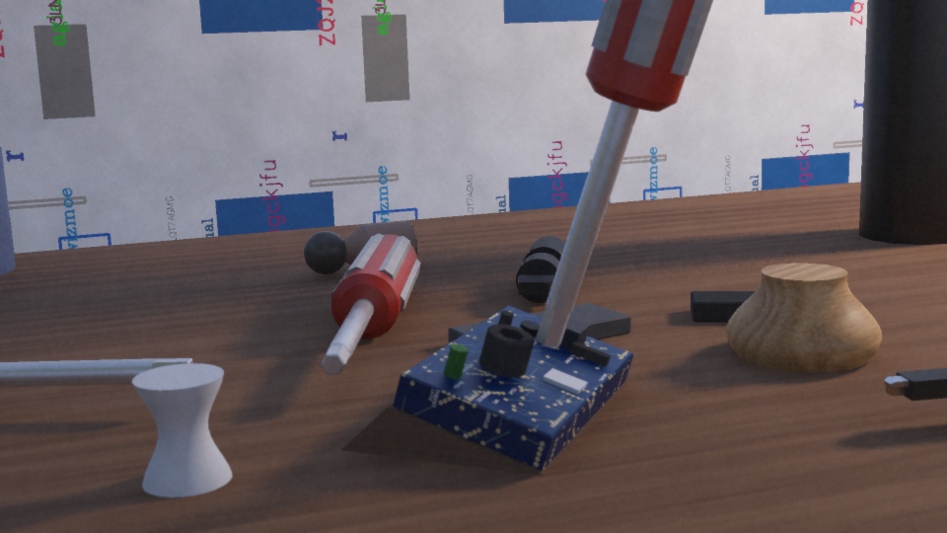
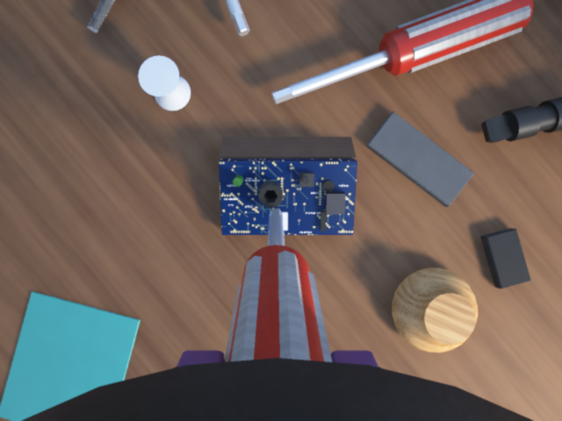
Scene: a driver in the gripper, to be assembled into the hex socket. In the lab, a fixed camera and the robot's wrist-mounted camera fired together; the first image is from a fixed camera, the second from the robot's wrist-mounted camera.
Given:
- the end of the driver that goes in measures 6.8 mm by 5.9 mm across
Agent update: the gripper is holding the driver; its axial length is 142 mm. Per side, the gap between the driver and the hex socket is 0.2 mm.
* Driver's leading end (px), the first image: (547, 343)
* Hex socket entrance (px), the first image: (511, 333)
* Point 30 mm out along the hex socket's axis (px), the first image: (542, 222)
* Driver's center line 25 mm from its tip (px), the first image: (577, 252)
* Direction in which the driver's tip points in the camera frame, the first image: [-0.27, 0.91, 0.31]
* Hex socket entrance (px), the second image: (270, 196)
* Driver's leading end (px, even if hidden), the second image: (275, 213)
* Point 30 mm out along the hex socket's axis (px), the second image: (269, 213)
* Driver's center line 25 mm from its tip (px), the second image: (276, 231)
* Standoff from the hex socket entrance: 0.2 mm
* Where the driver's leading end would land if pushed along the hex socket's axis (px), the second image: (275, 213)
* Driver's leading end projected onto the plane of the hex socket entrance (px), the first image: (547, 344)
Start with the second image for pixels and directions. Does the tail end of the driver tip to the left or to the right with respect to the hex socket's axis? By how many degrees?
0 degrees
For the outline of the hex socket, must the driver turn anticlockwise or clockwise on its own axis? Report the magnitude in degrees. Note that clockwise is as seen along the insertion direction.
4 degrees clockwise
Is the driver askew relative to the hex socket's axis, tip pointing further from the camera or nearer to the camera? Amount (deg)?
2 degrees nearer
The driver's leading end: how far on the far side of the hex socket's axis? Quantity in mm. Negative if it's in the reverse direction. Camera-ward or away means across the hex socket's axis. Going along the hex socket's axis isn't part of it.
8.9
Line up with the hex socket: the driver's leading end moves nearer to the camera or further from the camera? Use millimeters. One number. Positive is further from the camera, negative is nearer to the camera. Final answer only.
-8.9
